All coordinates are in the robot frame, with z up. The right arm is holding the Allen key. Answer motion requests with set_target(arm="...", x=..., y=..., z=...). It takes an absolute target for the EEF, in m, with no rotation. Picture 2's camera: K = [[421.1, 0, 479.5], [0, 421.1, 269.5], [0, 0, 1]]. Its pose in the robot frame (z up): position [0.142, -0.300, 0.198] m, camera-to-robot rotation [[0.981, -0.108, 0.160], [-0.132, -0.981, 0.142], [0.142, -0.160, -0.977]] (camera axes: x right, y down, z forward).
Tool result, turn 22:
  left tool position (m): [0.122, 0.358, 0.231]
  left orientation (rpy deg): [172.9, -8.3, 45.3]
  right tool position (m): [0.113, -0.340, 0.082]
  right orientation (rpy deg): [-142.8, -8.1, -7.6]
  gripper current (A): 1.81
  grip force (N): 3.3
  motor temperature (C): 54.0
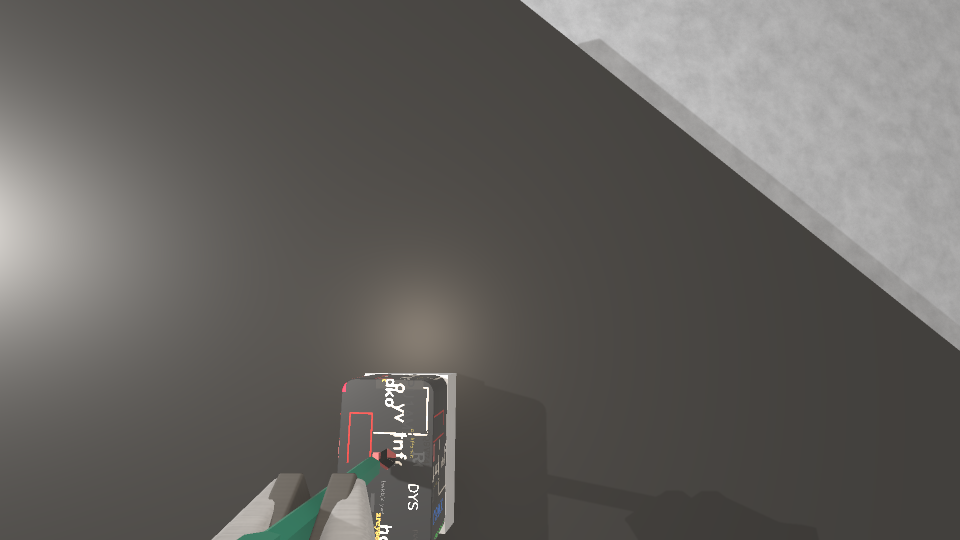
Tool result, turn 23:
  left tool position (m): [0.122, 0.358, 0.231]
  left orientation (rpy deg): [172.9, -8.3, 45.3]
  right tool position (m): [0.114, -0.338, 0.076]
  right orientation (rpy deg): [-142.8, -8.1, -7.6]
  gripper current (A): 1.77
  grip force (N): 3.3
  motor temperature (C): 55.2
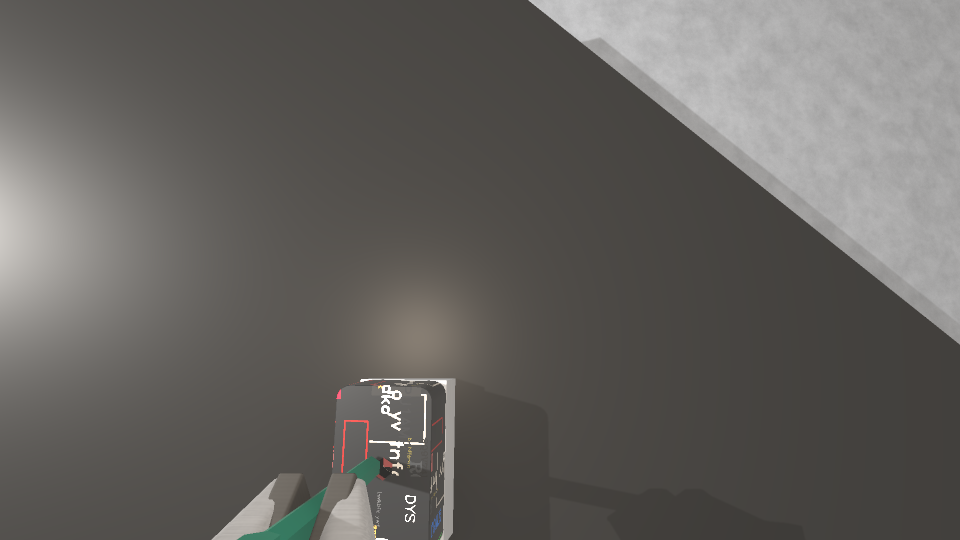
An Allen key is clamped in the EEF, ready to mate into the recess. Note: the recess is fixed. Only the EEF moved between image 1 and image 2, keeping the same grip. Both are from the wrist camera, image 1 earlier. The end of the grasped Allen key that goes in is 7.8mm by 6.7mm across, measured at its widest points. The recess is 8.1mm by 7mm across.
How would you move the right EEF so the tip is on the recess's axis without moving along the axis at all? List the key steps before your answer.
Now at [0.114, -0.338, 0.076]
Move by [0.004, -0.002, 0.001]
x: 0.114 + 0.004 = 0.118
y: -0.338 - 0.002 = -0.340
z: 0.076 + 0.001 = 0.077
So: set_target(arm="right", x=0.118, y=-0.340, z=0.077)
